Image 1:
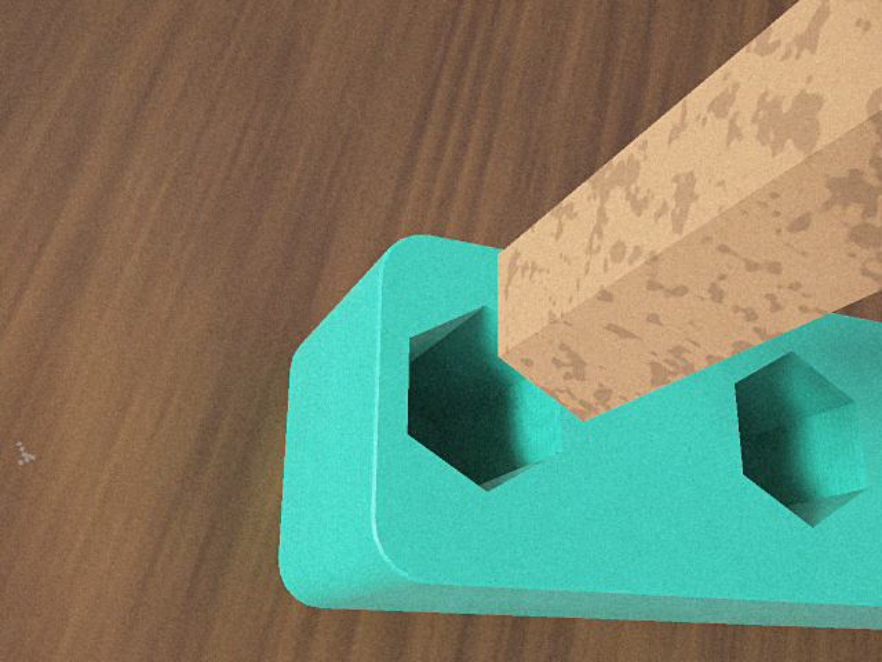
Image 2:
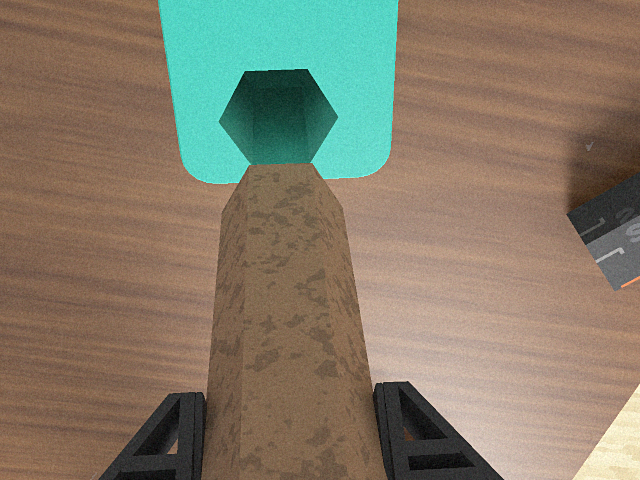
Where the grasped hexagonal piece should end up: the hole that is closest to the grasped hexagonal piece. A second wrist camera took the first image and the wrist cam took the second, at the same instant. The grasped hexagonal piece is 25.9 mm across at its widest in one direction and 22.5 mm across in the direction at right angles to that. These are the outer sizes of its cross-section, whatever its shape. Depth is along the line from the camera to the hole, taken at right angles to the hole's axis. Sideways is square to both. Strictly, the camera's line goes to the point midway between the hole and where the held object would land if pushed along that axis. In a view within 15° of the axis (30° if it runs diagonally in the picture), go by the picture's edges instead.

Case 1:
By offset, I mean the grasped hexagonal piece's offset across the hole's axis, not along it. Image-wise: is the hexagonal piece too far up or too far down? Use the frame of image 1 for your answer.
Too far up
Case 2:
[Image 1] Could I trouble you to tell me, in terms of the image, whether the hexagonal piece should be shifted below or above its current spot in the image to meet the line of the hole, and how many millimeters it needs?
Below, 2.3 mm
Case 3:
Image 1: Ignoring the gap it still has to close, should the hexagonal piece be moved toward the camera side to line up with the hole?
No
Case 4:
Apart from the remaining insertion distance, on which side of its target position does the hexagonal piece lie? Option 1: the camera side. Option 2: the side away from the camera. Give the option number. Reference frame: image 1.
1
